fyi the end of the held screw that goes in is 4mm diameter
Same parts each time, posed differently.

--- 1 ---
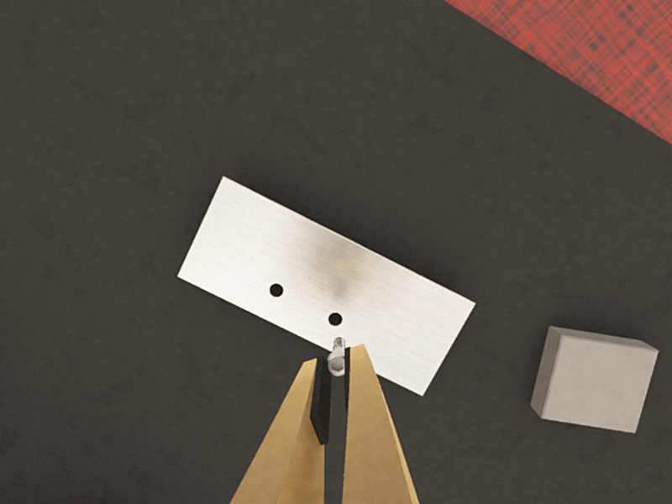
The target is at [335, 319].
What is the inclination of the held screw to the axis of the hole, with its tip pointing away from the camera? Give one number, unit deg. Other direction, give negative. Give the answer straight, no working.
2

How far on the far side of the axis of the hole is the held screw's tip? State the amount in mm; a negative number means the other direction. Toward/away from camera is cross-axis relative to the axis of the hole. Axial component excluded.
0.5
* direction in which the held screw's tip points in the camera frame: [0.03, -0.12, 0.99]

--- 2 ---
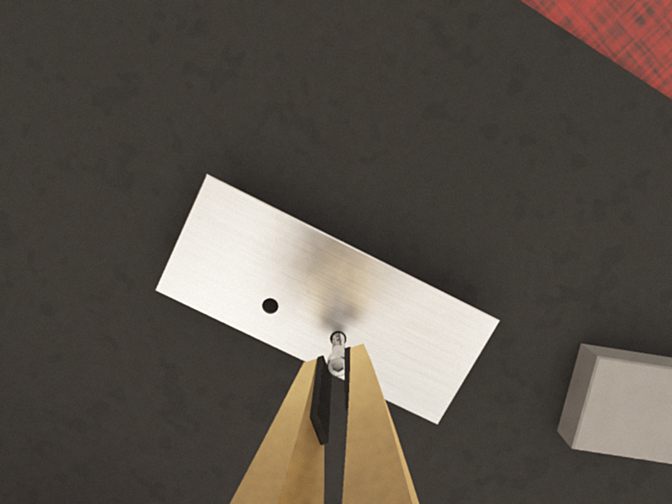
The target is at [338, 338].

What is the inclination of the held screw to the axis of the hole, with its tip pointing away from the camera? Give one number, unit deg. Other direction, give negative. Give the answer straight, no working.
0

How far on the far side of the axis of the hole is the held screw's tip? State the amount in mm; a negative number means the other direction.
-0.1
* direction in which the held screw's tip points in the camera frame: [0.01, -0.18, 0.98]

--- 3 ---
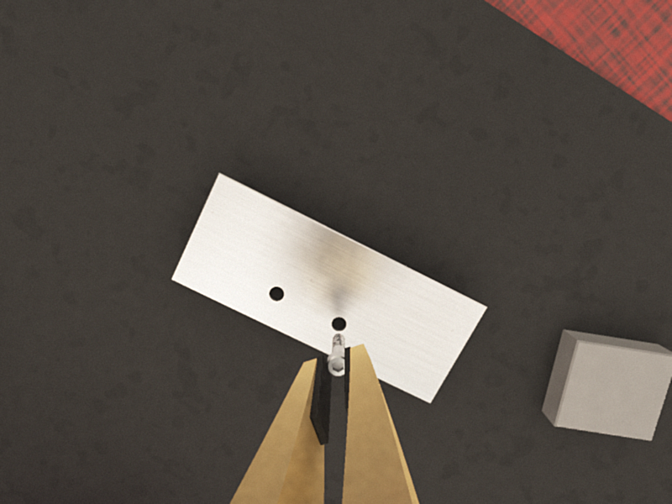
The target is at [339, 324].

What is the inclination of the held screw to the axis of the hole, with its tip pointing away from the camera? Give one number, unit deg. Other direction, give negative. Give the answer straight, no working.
0

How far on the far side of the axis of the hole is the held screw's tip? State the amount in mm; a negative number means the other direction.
0.0
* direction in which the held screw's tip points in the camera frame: [0.01, -0.18, 0.98]

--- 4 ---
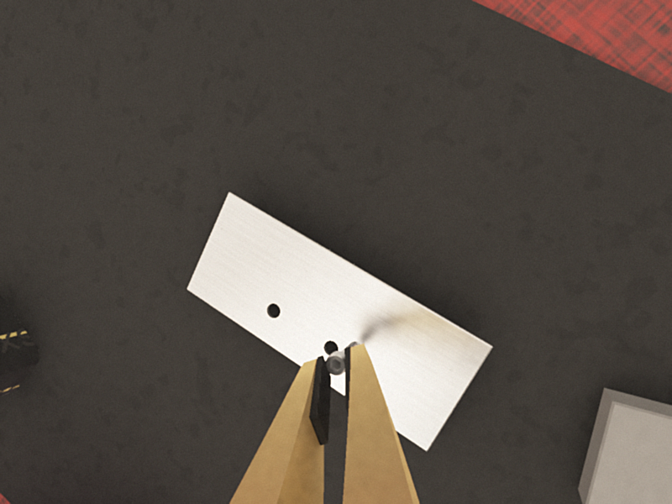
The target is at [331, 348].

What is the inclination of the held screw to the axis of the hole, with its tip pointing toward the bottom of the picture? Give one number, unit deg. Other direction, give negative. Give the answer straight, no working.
2

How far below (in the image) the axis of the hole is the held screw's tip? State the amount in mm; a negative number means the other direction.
-2.8
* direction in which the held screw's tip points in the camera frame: [0.30, -0.05, 0.95]

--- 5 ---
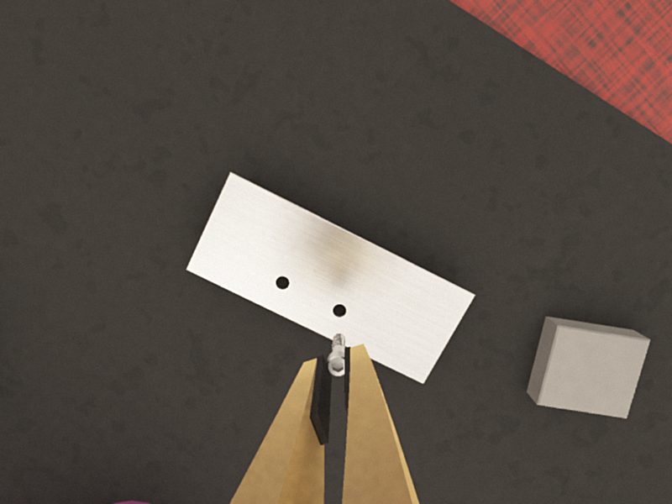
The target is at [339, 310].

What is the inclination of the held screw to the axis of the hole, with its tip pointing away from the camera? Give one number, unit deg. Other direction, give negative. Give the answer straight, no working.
0

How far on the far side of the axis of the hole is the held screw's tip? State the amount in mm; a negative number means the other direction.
0.0
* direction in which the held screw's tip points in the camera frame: [0.02, -0.19, 0.98]

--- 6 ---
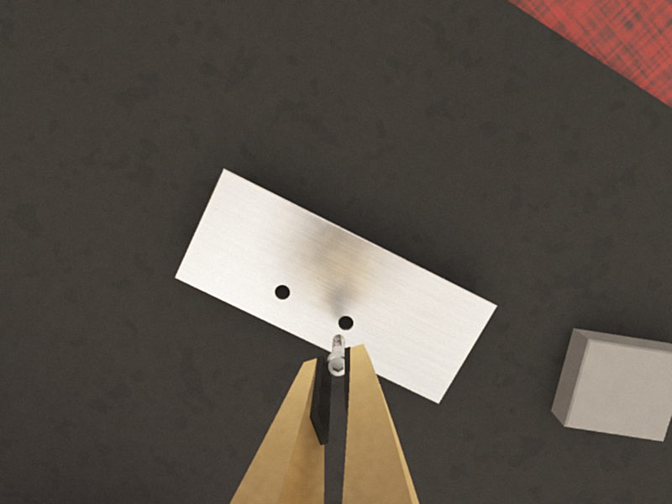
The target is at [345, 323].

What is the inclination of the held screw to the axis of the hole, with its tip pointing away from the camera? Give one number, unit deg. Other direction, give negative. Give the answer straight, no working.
1

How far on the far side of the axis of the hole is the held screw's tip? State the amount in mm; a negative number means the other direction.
1.6
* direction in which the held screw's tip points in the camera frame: [0.01, -0.17, 0.99]

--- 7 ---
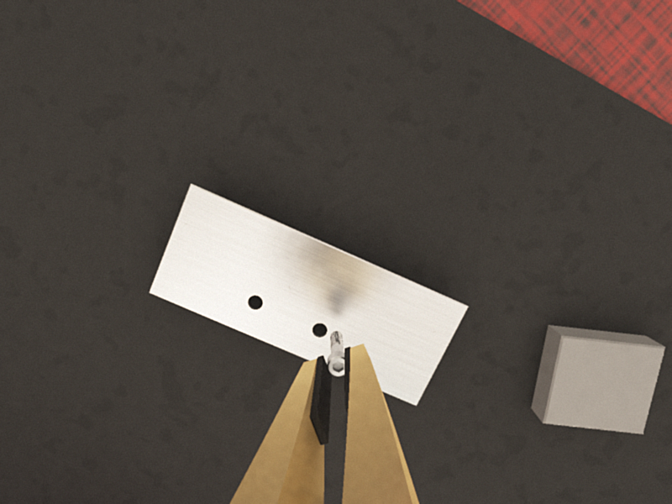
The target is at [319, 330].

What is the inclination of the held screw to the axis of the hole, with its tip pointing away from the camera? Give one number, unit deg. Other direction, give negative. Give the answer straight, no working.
-3

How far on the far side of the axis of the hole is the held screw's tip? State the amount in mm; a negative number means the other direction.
-3.0
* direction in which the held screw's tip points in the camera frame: [-0.03, -0.23, 0.97]

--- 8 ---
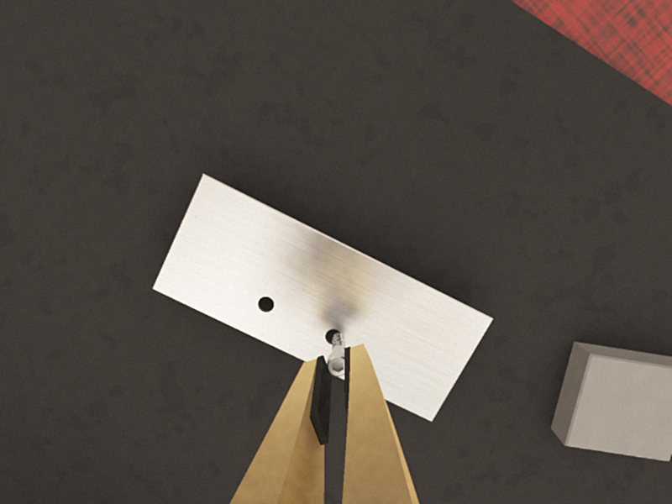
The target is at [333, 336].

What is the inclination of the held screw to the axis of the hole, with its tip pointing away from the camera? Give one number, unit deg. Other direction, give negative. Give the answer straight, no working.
0

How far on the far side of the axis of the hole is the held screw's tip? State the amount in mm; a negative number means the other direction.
-0.2
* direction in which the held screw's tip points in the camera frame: [0.01, -0.18, 0.98]
